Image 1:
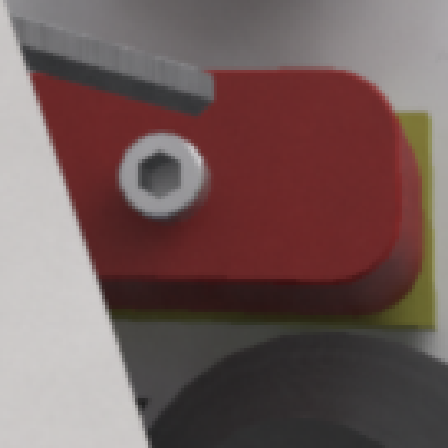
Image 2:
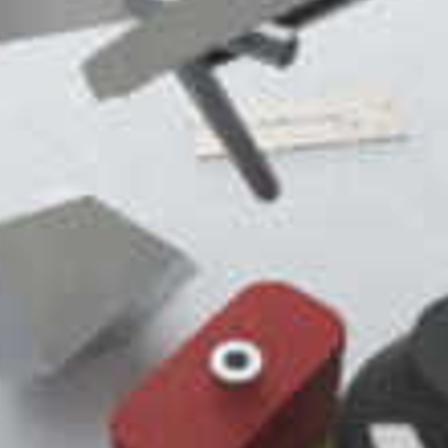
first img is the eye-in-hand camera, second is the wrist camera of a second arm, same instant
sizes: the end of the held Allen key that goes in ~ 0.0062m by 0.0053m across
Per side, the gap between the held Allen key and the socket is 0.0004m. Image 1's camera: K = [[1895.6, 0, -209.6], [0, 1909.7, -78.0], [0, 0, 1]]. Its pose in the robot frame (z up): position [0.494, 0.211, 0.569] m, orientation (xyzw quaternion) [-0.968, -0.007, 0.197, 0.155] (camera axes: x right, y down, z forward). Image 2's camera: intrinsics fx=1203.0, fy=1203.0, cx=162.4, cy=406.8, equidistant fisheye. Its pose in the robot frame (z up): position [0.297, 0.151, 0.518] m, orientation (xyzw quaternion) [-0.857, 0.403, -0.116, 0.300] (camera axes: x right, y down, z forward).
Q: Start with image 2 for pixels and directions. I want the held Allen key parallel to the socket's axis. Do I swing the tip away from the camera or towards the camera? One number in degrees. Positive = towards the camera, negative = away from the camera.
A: 23
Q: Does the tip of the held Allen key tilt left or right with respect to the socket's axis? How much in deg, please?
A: 15° right
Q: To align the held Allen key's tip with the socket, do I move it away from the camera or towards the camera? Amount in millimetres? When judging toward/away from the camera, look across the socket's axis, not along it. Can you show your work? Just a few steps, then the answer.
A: Image 2: tip at [268, 192], socket at [236, 360]
Image 1: tip at [197, 92], socket at [159, 174]
Let g be the gap along the axis, d the offset away from image 2's camera, and s the offset to the right in image 2
s ≈ 6.5 mm
In image 2 it looks 35.8 mm out along the axis: 0.64 g + 0.77 d - 0.01 s = 35.8
In image 1 it looks -10.3 mm across the axis (down is positive): -0.98 d + 0.2 s = -10.3
Solving: g = 41.8 mm, d = 11.8 mm
So: 11.8 mm towards
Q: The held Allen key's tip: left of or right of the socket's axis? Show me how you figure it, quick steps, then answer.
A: Tip at [268, 192], socket at [236, 360]
Gap along the axis ≈ 42.0 mm
Pushed straight in, it lands at [264, 322]
Its miss has a component of 27.5 px right
Scale that way ≈ 4.26 px/mm
Offset = 27.5 / 4.26 = 6.5 mm
So: Right
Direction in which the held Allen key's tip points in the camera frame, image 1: [0.76, 0.24, 0.60]
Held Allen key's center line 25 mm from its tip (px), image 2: [236, 139]
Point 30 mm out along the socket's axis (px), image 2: [237, 270]
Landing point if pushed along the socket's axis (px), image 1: [255, 160]
